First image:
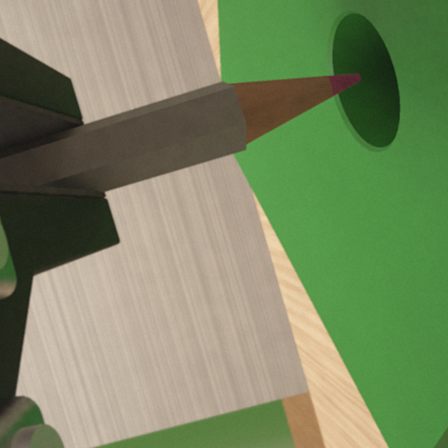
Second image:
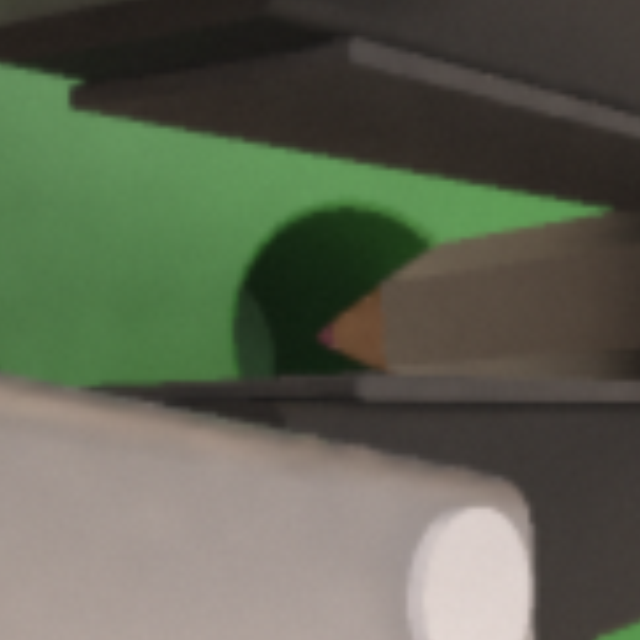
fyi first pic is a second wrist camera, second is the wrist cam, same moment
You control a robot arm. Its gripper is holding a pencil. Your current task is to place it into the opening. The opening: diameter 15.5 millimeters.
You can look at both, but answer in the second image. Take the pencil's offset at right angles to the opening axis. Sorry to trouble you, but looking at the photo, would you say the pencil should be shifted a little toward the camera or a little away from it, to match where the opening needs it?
away
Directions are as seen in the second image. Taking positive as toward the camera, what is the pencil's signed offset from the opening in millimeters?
+3 mm
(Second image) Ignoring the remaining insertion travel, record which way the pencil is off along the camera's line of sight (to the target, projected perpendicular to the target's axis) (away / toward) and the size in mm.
Toward, 3 mm
